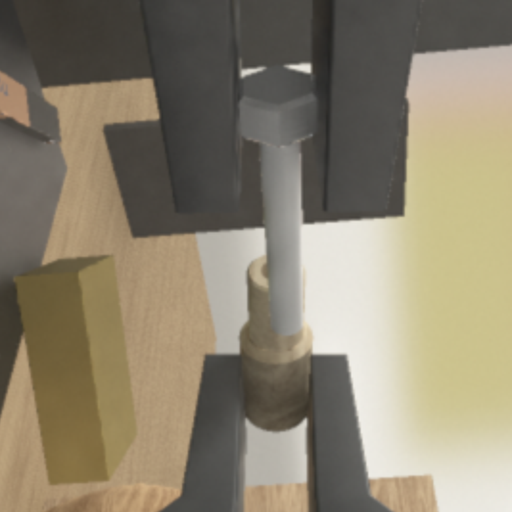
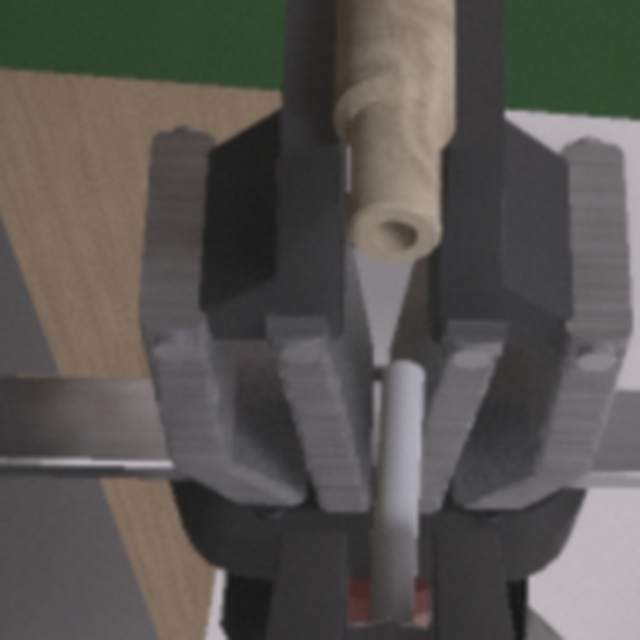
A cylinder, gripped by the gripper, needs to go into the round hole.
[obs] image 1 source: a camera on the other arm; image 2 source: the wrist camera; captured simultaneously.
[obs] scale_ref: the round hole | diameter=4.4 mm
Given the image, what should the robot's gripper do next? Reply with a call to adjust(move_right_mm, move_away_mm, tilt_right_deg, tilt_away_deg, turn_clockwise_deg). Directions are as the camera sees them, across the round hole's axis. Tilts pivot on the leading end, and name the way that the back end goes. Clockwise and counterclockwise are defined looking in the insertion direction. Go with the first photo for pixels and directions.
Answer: adjust(-1.5, 15.3, 2, 1, 0)
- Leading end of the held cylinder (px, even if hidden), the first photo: (287,326)
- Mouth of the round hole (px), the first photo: (276,270)
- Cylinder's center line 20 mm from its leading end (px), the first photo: (281,194)
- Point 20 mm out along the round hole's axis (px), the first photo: (276,146)
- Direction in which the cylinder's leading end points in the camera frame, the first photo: [0.04, 0.65, 0.76]
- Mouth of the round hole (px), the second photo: (393,236)
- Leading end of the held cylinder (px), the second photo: (403,369)
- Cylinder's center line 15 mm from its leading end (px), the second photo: (396,504)
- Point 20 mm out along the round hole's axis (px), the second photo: (391,428)
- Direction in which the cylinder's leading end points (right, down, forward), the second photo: [0.04, -0.92, 0.39]
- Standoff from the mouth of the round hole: 4.1 mm
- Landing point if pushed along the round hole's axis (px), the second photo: (403,334)
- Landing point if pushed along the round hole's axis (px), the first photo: (286,348)
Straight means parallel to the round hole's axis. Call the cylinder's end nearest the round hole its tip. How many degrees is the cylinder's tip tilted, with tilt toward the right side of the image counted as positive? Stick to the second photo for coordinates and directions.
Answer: 2°
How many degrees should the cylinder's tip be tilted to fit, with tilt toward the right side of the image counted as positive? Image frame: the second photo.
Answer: -2°
